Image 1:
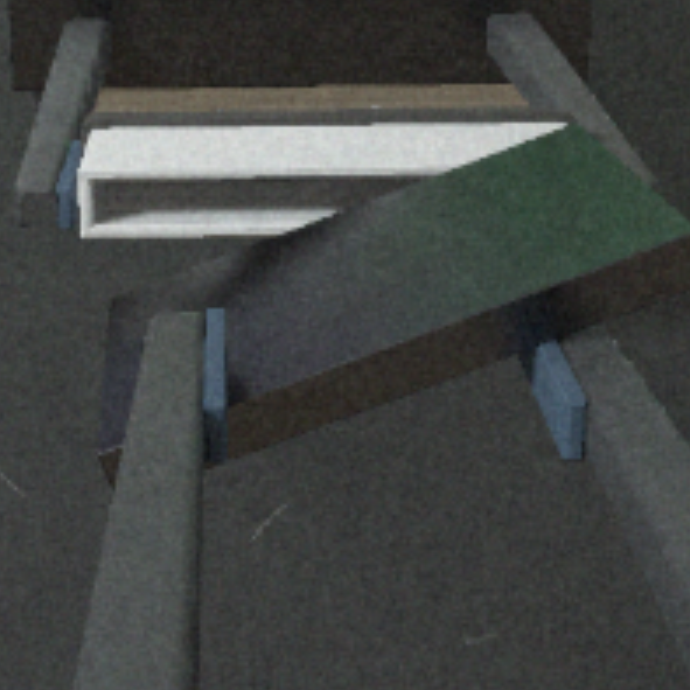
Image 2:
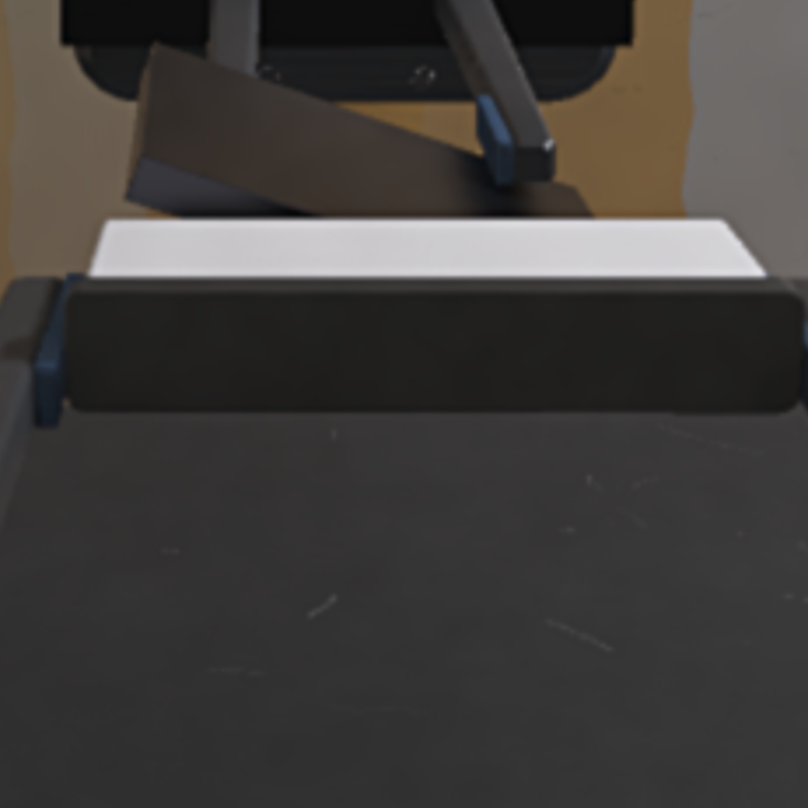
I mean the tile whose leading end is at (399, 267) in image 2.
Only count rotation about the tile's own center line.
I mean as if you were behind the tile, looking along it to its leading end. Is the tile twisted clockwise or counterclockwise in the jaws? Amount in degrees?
20 degrees counterclockwise
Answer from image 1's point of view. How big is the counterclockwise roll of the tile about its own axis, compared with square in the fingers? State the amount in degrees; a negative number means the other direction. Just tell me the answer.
20
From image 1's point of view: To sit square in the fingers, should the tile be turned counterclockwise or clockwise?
clockwise
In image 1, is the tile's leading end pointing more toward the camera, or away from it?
away
